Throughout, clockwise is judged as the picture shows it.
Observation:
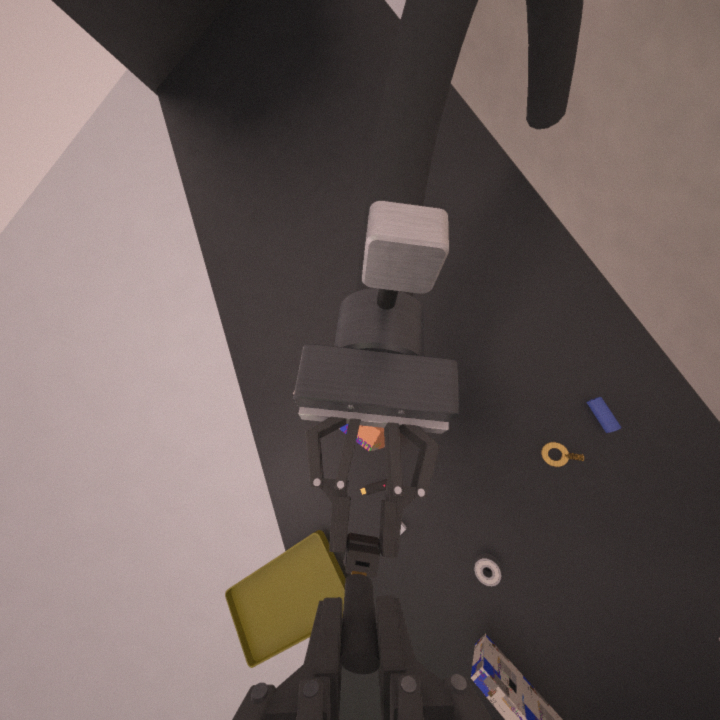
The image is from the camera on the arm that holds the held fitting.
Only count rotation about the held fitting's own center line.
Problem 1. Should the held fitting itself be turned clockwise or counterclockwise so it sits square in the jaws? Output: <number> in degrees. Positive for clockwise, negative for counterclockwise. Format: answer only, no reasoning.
-9
